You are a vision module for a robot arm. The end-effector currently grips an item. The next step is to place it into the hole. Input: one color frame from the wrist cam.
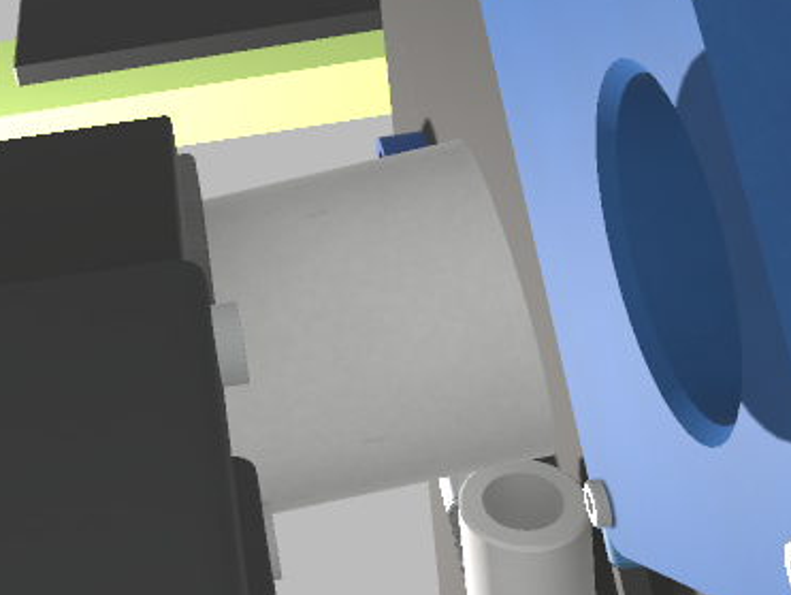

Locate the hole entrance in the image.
(659, 247)

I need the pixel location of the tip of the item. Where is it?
(502, 292)

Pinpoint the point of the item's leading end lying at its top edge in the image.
(457, 140)

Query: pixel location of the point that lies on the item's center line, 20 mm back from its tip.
(288, 340)

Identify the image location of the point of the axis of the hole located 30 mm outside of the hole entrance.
(330, 294)

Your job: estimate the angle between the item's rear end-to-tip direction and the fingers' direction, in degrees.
90°

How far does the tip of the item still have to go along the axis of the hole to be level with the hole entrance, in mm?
14.6 mm

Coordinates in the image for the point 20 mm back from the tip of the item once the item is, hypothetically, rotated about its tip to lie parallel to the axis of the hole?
(285, 323)

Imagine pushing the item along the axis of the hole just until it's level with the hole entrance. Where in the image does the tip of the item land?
(663, 269)

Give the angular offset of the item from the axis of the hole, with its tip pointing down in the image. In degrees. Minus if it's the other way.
-4

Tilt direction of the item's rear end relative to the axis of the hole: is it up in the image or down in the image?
Down

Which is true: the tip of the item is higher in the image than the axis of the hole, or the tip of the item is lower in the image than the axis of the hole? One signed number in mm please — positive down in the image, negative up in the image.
2.0

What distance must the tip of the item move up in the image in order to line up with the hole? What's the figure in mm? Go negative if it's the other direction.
2.0

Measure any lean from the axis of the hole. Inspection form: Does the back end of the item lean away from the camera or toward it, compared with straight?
The back end leans 4° away from the camera.

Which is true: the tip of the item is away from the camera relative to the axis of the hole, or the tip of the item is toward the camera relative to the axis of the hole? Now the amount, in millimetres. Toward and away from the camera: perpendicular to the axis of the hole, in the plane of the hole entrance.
Away, 0.6 mm

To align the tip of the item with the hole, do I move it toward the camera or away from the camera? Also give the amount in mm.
Toward, 0.6 mm

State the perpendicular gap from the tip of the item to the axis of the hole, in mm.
2.1 mm
